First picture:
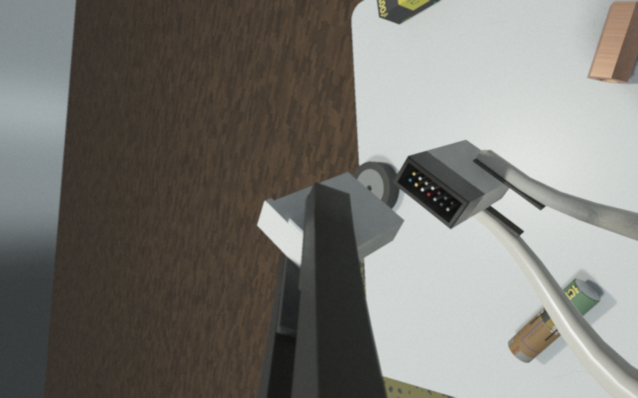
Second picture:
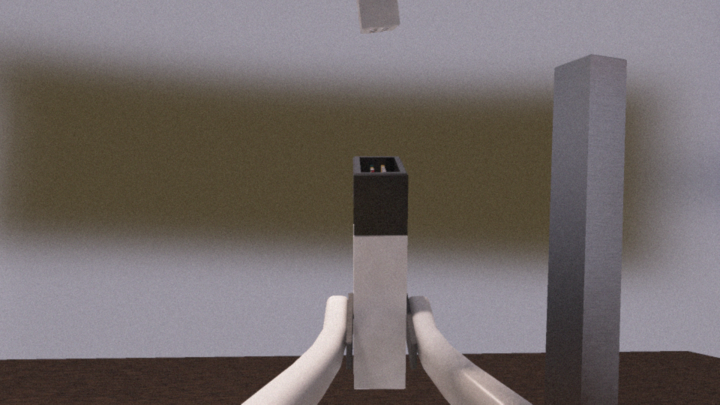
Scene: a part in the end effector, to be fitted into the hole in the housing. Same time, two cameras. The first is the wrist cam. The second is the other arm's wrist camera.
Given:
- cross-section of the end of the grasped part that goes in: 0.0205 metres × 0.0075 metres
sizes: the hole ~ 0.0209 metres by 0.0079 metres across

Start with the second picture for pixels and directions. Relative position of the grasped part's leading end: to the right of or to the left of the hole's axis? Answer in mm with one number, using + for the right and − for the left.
0

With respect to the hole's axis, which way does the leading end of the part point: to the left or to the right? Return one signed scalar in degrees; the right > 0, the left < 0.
+7

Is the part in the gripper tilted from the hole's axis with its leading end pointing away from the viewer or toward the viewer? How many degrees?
toward, 1°

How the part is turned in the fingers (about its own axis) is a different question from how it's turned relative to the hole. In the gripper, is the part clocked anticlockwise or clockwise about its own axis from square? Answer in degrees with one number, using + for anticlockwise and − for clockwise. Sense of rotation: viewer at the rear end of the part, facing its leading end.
0

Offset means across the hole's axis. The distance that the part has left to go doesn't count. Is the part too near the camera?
No

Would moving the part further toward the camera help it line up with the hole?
Yes
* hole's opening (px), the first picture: (428, 192)
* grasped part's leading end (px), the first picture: (370, 205)
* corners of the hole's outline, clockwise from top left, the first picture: (408, 162), (462, 203), (448, 223), (396, 182)
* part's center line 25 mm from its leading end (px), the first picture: (304, 237)
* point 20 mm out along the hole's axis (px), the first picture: (394, 206)
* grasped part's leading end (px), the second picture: (379, 30)
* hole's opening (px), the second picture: (378, 164)
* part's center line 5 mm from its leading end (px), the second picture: (376, 5)
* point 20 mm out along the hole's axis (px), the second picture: (379, 68)
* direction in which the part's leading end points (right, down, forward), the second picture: [0.12, 0.97, 0.19]
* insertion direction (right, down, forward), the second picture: [0.00, 0.98, 0.21]
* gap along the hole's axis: 28 mm
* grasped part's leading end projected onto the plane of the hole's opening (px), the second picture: (378, 161)
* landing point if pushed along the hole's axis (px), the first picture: (420, 185)

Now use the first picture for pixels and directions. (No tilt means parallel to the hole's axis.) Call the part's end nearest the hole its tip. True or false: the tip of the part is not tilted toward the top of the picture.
False

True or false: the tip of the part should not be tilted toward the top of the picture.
True
